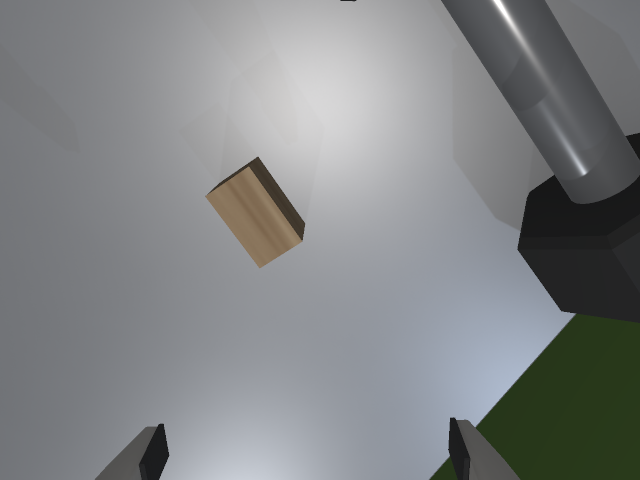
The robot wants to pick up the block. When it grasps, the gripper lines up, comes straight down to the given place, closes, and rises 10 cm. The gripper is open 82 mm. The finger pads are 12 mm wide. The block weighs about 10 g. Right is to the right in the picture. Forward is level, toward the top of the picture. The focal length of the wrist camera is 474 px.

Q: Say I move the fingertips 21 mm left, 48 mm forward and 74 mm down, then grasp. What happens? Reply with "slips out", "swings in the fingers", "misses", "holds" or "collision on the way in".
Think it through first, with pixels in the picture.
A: Open fingertips: (161, 212) and (361, 205)
Their height above the table: 12 mm
Way in: clear.
The fingers overlap it by 13 mm from their tips.
Width at the pads: 29 mm
Once gripped, the pads press on it head-on.
Weight: about 10 g
Center of mass: (258, 210), 1 mm horizontally from the middle of where it's gripped
The pads can hold that.
Answer: holds

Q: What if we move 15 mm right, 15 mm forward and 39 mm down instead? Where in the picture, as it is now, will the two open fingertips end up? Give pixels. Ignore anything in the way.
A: (240, 329) and (470, 322)

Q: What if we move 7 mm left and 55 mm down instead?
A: (193, 340) and (397, 335)

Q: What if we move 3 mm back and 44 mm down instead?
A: (204, 363) and (420, 358)
